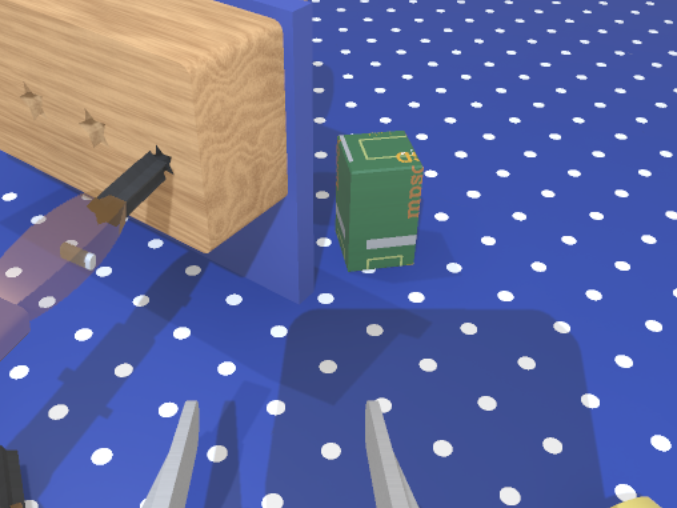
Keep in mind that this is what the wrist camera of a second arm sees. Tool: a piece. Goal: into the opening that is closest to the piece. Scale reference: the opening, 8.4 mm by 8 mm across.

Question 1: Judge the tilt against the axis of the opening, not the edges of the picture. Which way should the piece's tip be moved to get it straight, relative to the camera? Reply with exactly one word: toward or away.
toward
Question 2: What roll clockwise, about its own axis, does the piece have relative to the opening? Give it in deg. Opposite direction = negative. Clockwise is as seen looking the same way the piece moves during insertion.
11.0
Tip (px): (154, 165)
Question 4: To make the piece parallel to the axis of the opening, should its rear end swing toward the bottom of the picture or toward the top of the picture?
Up
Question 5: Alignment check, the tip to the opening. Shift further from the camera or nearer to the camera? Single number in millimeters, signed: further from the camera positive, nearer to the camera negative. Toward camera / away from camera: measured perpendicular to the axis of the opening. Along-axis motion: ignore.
3.1
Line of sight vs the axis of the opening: 56.9 degrees
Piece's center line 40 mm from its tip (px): (43, 267)
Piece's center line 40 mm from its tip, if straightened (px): (4, 252)
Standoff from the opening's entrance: 4.5 mm
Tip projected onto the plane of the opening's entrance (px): (168, 157)
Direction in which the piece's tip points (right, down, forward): [0.34, -0.58, 0.74]
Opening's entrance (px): (162, 161)
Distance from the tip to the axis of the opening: 3.1 mm
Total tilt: 15.0 degrees
